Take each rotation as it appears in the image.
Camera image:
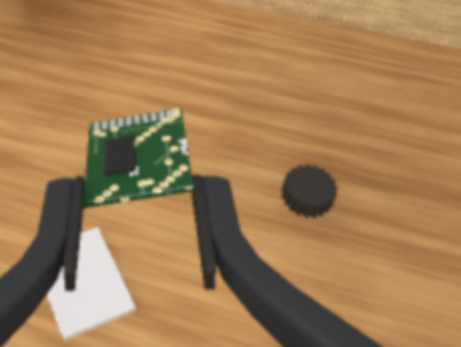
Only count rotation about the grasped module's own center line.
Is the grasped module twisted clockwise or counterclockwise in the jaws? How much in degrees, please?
10° counterclockwise
